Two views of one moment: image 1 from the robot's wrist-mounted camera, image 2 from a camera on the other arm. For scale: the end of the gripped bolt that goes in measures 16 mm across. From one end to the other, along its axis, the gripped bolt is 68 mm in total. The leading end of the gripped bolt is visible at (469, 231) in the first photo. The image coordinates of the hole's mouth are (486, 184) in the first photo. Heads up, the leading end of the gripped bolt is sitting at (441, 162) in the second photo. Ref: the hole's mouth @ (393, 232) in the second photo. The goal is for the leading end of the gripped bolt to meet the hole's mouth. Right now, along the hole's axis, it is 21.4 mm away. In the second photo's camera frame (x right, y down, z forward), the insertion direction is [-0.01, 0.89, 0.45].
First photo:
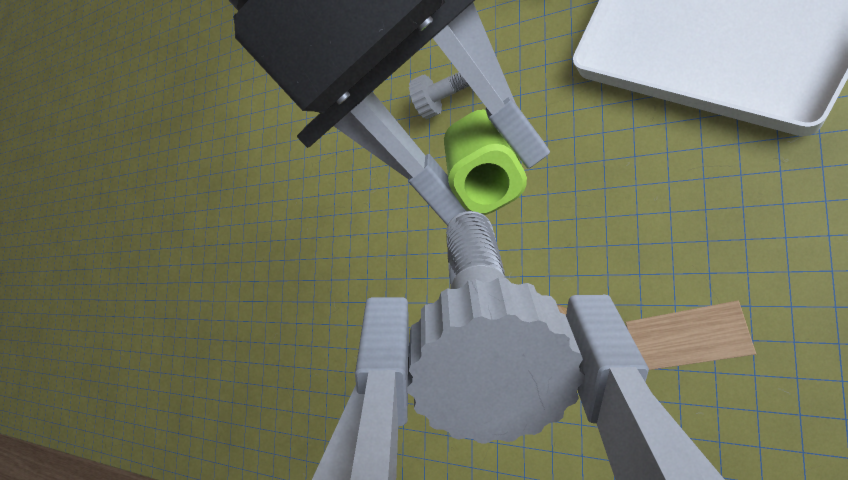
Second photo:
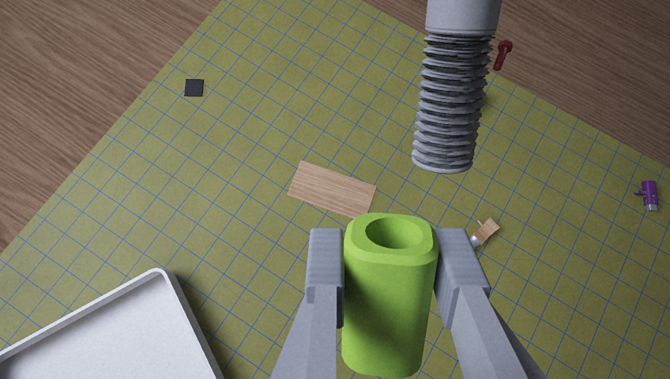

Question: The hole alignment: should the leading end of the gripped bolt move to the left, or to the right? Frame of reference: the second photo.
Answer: Left
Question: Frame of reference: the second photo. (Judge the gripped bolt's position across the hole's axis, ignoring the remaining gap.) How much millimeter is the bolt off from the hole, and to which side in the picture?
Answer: 10.4 mm to the right
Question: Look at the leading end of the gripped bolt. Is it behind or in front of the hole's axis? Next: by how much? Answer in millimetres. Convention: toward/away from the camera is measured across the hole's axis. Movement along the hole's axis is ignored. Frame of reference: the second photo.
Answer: Behind, 3.1 mm
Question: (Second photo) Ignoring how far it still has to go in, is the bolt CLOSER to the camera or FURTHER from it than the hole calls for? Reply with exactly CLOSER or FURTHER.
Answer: FURTHER
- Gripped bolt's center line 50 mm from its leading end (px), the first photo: (486, 329)
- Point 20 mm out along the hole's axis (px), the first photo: (493, 209)
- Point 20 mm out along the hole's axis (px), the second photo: (399, 167)
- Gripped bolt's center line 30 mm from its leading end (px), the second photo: (458, 40)
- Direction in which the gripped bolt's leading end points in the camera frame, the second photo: [-0.01, 0.89, 0.45]
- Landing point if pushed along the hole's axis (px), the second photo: (431, 231)
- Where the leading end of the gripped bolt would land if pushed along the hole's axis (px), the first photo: (464, 202)
